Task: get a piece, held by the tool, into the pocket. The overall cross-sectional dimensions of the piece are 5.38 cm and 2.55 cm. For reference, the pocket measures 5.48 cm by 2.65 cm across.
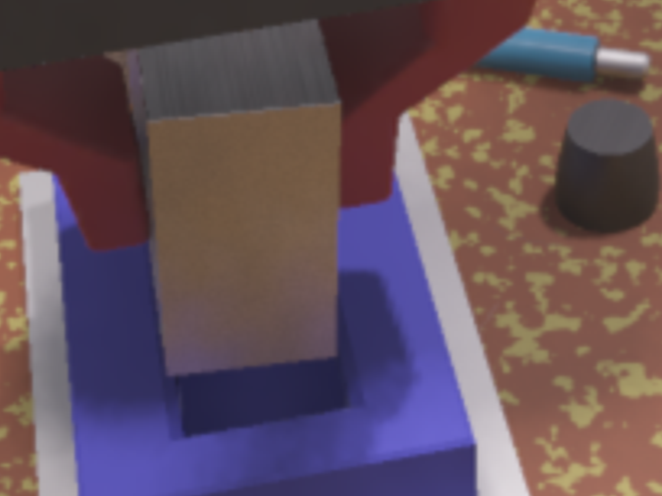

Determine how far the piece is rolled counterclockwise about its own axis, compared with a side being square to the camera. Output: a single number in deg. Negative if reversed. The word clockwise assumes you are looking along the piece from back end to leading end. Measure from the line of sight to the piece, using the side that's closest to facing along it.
+5.7

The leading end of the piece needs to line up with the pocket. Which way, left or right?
right

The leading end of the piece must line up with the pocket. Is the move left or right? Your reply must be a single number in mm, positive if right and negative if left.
+1.1

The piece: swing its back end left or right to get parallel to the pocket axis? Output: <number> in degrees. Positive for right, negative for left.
-5.4

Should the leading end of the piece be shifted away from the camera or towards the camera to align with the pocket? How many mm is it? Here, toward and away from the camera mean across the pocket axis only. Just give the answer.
towards, 0.5 mm

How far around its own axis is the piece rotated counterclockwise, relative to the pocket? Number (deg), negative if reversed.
0.0

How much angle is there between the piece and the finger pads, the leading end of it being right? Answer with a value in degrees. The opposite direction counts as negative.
-5.4
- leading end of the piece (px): (229, 245)
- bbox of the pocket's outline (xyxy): [148, 168, 351, 430]
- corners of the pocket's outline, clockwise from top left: (148, 194), (297, 168), (351, 399), (181, 430)
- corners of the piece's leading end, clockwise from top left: (135, 147), (283, 133), (335, 357), (167, 376)
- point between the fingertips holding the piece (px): (232, 172)
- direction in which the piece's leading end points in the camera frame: [-0.03, 0.72, 0.69]
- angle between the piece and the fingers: 8.7°
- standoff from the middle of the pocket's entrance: 10.1 mm
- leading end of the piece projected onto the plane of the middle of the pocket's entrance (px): (236, 288)
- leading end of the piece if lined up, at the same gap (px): (236, 246)
